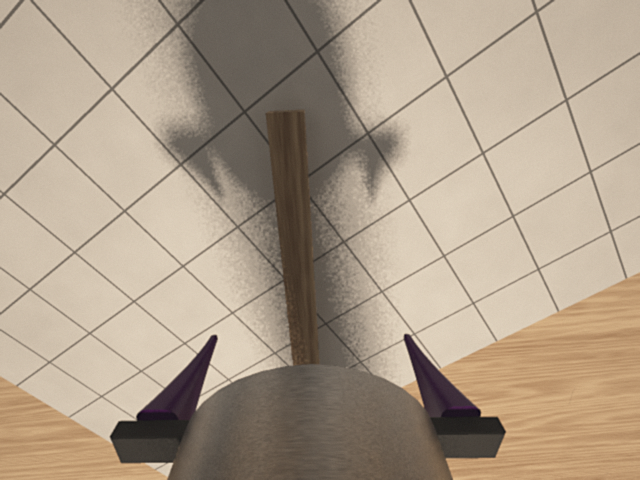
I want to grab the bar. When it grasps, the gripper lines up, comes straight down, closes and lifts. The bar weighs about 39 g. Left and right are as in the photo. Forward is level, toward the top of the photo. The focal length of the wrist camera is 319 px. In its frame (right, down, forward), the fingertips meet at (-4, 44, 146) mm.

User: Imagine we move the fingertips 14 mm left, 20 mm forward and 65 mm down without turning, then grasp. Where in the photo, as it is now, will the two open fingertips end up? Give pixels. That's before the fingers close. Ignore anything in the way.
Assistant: (219, 235) and (358, 236)

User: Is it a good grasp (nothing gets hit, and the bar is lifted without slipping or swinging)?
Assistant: Yes.

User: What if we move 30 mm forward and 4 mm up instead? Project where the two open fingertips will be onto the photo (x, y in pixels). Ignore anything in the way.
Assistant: (204, 286) and (414, 286)

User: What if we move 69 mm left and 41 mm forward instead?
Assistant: (27, 259) and (244, 259)
